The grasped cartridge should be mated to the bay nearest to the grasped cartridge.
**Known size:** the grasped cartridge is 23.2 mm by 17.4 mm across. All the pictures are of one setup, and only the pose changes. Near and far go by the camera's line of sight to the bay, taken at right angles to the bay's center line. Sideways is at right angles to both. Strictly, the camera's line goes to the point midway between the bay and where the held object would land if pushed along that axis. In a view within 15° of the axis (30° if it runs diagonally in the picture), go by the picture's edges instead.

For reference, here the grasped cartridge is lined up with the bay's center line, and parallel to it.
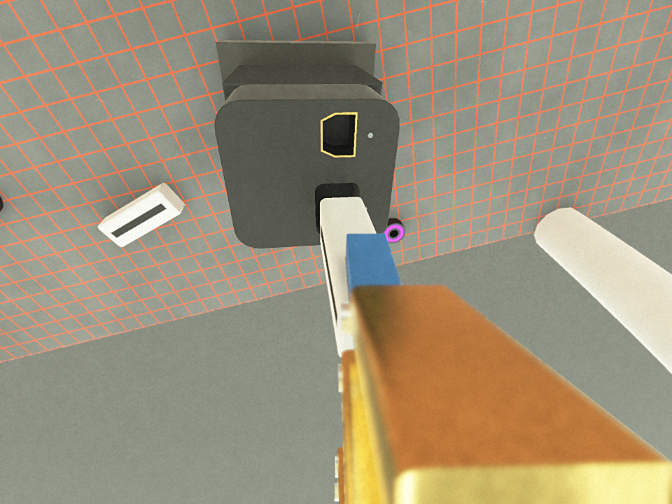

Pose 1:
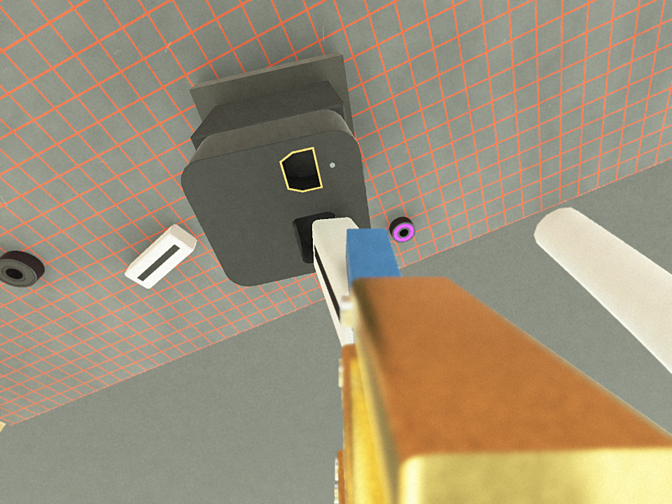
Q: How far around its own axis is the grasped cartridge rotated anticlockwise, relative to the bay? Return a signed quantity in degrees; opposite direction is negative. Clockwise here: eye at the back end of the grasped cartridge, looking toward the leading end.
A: -11
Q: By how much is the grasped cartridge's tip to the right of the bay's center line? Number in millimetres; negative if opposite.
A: 5.8
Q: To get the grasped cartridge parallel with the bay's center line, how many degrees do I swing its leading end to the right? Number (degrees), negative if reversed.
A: 6
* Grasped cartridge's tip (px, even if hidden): (332, 243)
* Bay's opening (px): (318, 238)
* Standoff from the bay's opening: 6.1 mm

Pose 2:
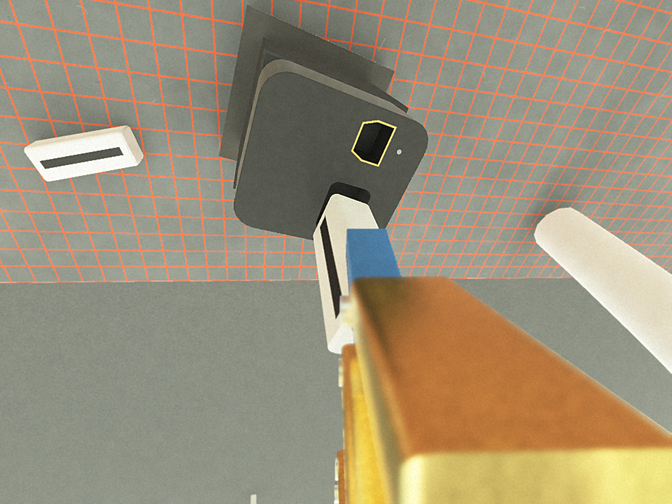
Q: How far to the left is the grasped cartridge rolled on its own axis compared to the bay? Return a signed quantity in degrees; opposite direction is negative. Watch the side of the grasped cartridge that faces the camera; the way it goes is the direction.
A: -3
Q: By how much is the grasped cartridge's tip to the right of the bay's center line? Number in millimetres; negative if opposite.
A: -2.6
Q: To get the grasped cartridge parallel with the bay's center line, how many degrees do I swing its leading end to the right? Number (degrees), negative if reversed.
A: -3
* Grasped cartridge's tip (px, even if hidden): (340, 221)
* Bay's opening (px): (342, 210)
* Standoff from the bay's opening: 10.8 mm

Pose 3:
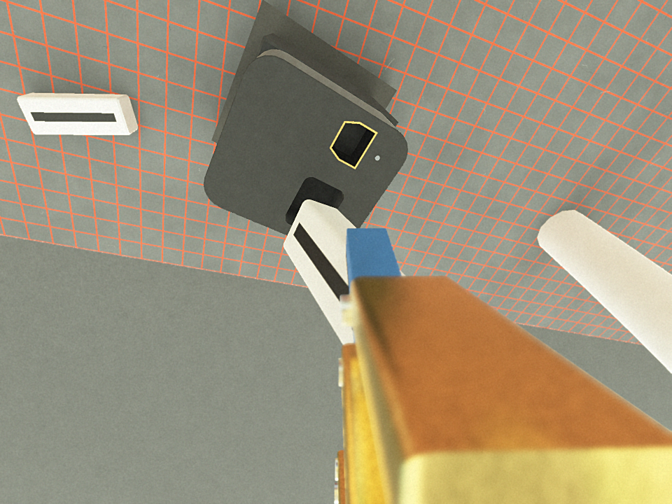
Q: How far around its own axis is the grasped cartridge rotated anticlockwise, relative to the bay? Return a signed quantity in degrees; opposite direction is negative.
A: 1
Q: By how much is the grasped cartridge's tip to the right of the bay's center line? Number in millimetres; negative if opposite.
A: -2.3
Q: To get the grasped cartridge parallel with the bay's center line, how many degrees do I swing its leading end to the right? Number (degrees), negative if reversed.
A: 20
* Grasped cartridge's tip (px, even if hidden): (310, 227)
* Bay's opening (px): (314, 207)
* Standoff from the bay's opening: 14.6 mm

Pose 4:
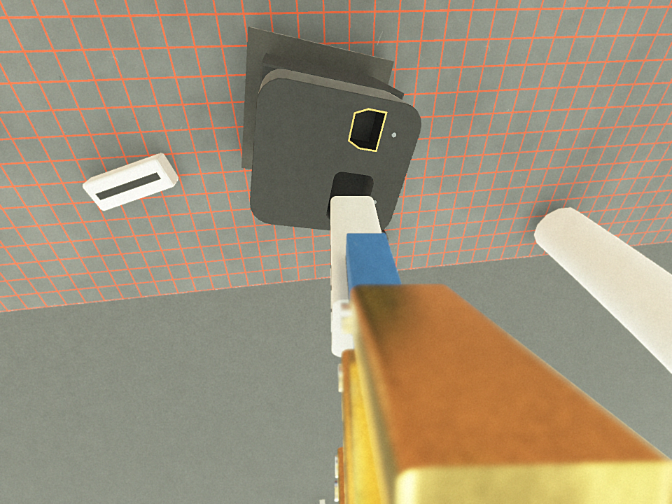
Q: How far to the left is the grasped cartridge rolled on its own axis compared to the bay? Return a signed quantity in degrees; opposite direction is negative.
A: 11
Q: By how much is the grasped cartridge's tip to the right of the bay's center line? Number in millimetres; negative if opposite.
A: -2.9
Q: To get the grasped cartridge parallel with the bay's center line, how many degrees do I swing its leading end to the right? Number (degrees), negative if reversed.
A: -7
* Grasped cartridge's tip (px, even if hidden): (350, 219)
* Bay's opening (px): (349, 198)
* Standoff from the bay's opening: 22.5 mm

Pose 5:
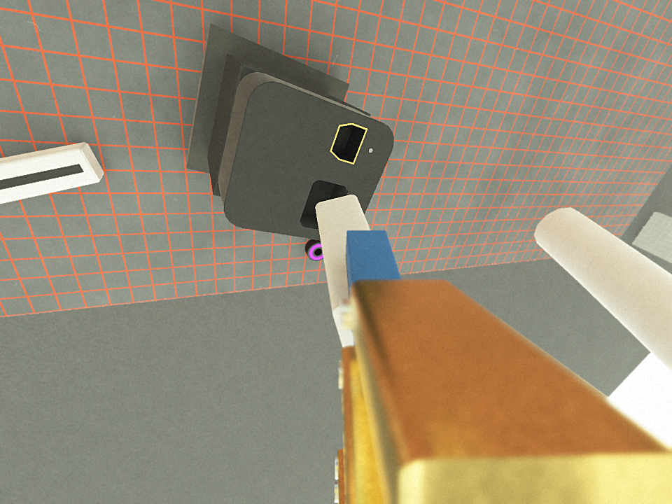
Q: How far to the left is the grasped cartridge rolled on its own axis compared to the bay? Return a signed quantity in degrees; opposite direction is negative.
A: 34
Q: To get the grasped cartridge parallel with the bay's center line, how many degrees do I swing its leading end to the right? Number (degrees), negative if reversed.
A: -12
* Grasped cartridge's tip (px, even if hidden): (340, 221)
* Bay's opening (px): (323, 206)
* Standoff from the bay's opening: 26.3 mm

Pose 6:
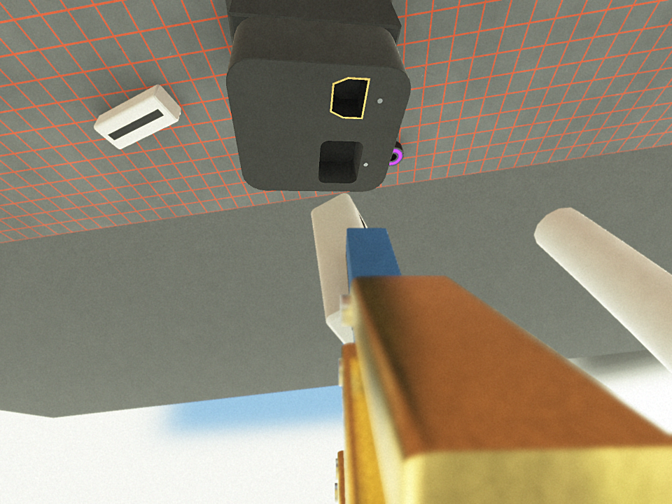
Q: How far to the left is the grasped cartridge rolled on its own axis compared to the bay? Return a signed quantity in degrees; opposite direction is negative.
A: 31
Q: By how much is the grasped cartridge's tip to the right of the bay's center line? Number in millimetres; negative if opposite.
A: -2.9
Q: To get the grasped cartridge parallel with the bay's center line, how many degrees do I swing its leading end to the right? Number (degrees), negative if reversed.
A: 5
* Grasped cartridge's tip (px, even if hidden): (340, 221)
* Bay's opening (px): (339, 163)
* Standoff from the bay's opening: 33.8 mm
